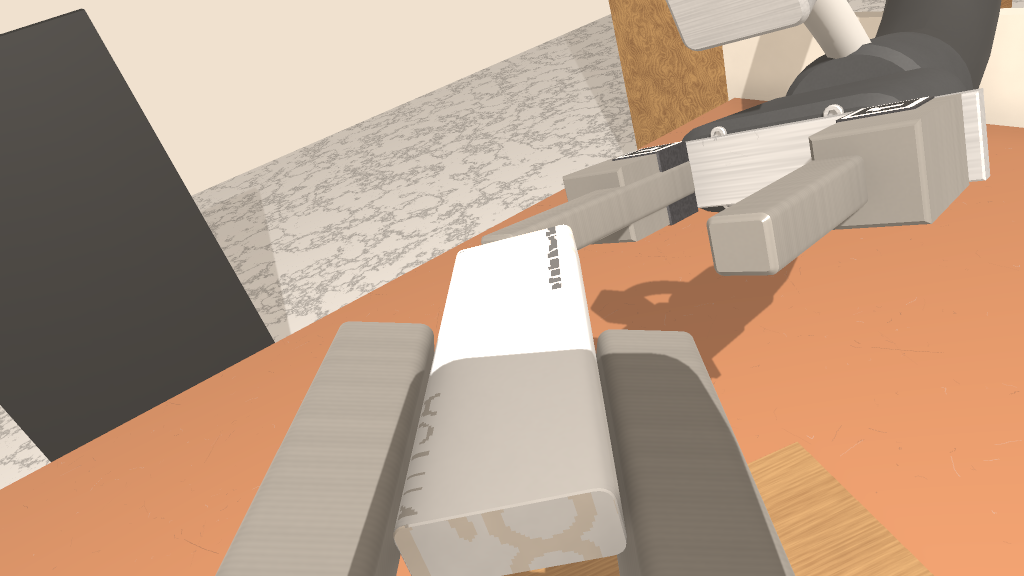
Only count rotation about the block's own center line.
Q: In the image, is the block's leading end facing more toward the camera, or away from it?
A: away

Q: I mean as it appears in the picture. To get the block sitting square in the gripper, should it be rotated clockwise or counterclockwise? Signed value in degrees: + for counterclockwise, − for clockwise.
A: -17
